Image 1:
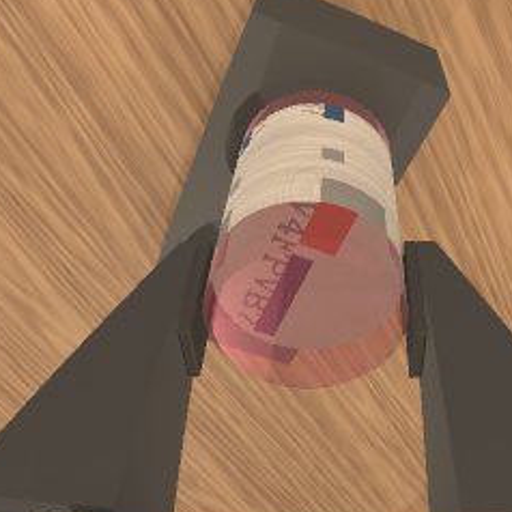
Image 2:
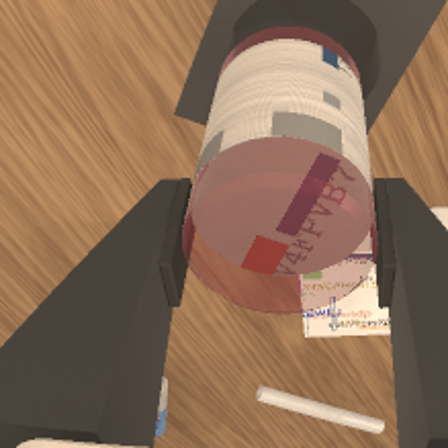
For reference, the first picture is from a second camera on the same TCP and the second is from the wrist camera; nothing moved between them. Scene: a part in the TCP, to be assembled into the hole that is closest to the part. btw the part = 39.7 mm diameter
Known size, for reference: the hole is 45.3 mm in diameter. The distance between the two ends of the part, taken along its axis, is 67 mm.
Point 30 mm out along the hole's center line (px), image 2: x=302, y=113
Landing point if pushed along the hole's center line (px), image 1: x=317, y=138
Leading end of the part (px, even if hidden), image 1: x=315, y=154
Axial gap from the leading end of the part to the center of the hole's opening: 8.9 mm
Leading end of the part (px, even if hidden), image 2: x=289, y=86
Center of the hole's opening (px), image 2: x=304, y=59
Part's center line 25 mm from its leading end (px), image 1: x=312, y=205
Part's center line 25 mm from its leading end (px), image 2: x=286, y=137
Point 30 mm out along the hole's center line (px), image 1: x=297, y=212
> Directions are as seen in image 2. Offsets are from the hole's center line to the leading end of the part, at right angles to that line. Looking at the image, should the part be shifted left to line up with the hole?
No
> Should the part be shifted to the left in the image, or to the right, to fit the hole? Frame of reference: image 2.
It should be shifted to the right.
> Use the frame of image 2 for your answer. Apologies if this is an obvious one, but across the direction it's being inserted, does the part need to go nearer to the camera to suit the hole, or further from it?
nearer
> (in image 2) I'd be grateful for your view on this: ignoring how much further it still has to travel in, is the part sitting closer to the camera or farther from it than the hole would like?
farther
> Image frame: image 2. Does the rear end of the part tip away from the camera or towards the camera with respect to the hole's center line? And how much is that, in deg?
1° away
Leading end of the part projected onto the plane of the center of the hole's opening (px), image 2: x=290, y=72
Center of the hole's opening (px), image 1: x=303, y=151
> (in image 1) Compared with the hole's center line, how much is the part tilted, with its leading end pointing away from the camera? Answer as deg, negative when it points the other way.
1
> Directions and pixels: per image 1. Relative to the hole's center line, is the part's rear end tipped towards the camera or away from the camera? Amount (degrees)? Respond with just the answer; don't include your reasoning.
1° towards
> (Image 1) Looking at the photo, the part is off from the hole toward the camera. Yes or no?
Yes
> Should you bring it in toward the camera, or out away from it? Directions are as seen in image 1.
Out away from it
